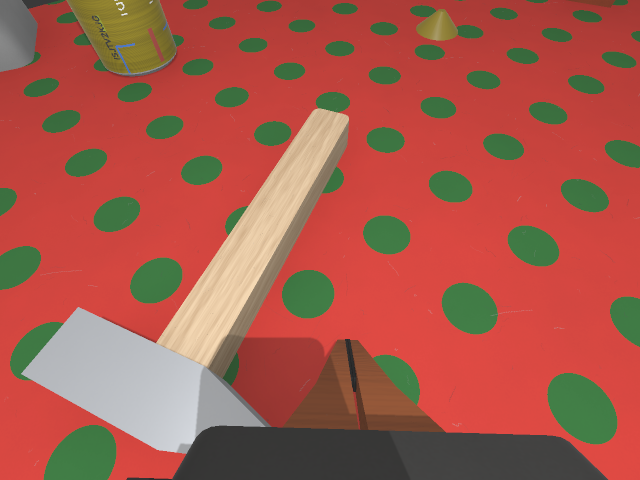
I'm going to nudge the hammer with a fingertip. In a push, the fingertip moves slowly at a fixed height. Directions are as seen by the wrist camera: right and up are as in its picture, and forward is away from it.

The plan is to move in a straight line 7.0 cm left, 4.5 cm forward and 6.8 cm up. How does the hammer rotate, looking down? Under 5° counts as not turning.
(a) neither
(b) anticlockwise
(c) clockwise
b

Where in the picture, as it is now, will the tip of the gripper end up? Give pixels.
(227, 210)
